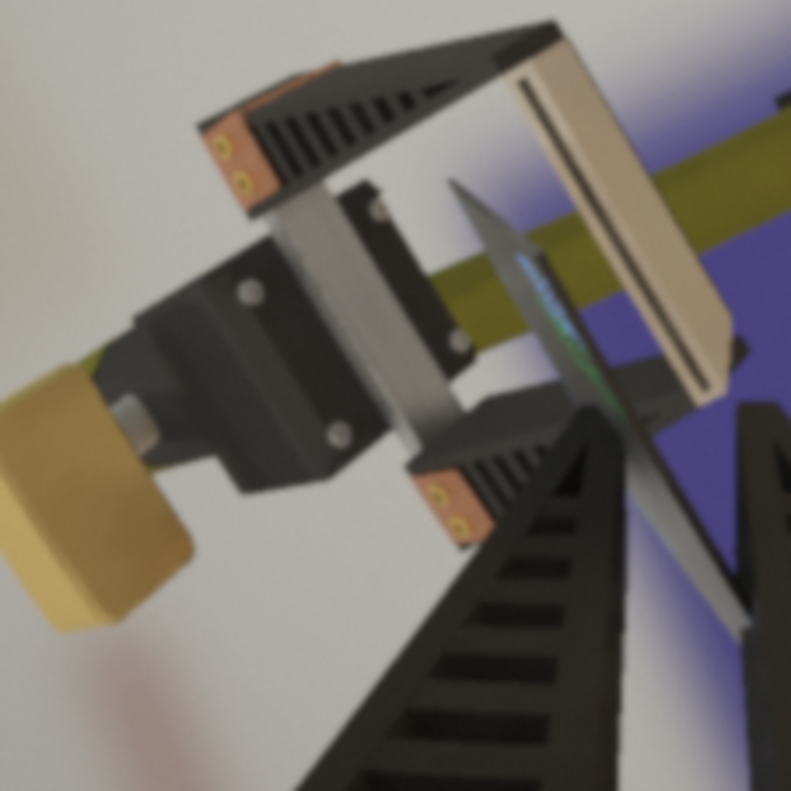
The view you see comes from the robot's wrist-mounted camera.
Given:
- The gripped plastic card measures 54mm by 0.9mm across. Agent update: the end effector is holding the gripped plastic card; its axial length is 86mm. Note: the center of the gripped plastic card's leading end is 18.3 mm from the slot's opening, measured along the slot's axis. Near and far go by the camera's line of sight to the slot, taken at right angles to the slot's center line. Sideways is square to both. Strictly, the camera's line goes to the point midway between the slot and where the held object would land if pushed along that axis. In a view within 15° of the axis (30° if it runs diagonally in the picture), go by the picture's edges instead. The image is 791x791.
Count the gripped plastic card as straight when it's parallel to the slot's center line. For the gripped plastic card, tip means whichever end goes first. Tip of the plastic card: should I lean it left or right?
Right.
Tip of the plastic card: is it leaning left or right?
Left.
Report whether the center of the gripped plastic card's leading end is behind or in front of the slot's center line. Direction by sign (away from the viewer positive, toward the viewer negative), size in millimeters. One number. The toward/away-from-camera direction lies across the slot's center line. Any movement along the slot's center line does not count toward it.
13.3
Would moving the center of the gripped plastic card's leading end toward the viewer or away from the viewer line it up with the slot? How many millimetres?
Toward, 13.3 mm
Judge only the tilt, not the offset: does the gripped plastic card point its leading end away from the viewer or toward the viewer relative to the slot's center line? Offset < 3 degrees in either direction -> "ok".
Away
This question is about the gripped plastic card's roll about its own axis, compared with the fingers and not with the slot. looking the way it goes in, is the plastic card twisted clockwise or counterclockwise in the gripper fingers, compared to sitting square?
counterclockwise
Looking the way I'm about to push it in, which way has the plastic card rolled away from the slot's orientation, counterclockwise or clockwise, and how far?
Clockwise, 2°.
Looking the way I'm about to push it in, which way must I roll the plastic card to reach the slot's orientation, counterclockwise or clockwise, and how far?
Counterclockwise, 2°.
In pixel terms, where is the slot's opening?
(615, 238)
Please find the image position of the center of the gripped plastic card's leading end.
(546, 349)
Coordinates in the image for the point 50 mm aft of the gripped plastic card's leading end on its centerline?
(622, 445)
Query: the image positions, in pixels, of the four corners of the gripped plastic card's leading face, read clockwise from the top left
(450, 189), (456, 186), (639, 498), (634, 501)
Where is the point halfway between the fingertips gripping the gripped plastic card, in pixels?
(680, 482)
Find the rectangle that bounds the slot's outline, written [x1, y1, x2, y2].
[517, 78, 711, 390]
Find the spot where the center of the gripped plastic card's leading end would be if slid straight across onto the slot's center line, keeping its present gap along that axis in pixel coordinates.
(600, 272)
